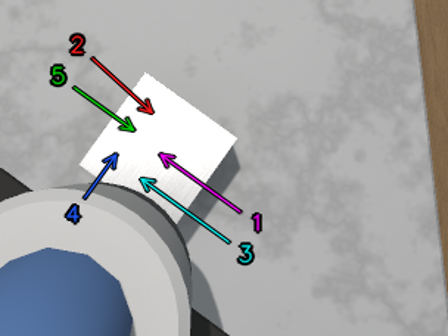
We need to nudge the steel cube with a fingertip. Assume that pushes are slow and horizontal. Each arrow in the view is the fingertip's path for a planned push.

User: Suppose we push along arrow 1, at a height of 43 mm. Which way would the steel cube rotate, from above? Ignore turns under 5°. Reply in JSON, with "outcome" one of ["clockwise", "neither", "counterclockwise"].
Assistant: {"outcome": "neither"}
